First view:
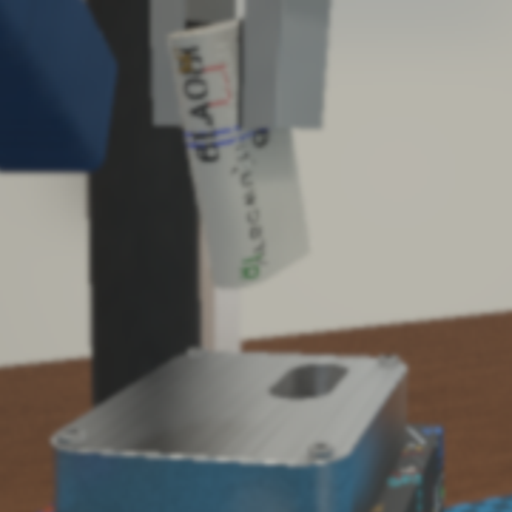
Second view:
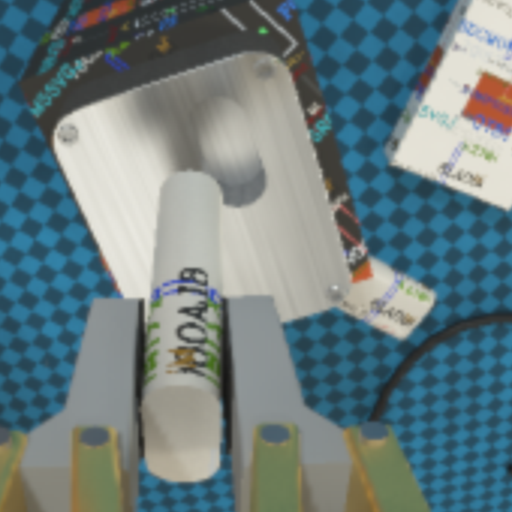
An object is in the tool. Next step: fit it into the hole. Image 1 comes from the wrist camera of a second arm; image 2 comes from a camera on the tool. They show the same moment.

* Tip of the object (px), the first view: (264, 265)
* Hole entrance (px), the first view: (310, 380)
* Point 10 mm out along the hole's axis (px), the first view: (309, 340)
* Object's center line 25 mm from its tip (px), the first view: (246, 167)
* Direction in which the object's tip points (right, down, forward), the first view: [0.14, 0.96, 0.23]
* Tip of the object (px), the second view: (190, 224)
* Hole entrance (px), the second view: (227, 153)
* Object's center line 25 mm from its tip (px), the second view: (187, 303)
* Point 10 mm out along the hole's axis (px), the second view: (229, 170)
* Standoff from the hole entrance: 28.4 mm
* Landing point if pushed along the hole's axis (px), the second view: (189, 171)
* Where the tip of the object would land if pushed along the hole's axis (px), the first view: (265, 380)
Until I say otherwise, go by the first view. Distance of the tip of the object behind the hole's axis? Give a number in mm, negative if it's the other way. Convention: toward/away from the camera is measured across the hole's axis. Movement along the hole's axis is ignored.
+1.5
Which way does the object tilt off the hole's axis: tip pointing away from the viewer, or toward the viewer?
Away
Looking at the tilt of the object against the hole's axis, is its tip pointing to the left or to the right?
Right
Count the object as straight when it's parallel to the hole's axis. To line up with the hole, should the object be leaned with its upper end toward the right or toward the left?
Its upper end should be leaned toward the right.
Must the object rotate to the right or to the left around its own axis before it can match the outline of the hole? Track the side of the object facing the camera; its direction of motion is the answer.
Right
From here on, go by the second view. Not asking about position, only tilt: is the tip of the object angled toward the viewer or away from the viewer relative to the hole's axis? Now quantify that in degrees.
Toward, 11.4°
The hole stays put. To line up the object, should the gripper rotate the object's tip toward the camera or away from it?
Rotate the tip 11.4° away from the camera.
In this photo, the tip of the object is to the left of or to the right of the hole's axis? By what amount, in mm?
Left, 10.0 mm
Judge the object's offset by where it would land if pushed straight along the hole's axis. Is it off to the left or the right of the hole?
left
